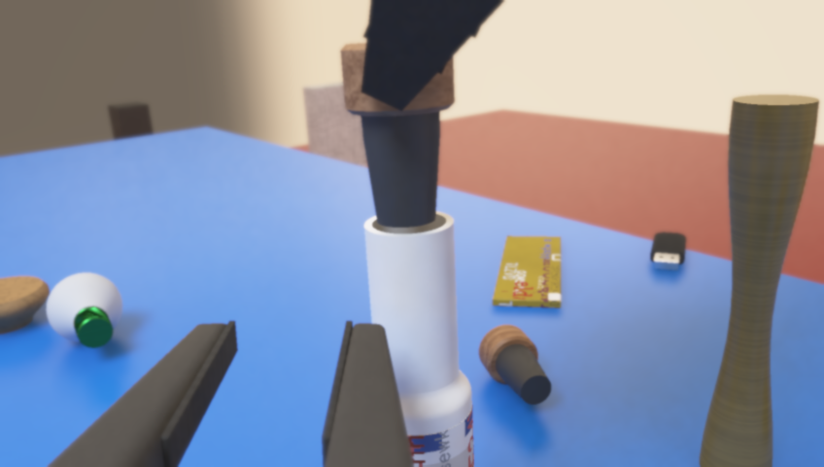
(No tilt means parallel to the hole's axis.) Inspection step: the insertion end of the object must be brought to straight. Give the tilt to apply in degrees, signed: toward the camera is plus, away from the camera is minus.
-2.0°

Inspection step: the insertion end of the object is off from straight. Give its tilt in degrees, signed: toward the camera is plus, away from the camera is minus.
2.0°

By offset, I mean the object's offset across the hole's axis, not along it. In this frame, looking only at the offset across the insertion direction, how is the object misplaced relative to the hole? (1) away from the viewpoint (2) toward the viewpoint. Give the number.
2

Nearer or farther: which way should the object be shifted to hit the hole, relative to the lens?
Farther
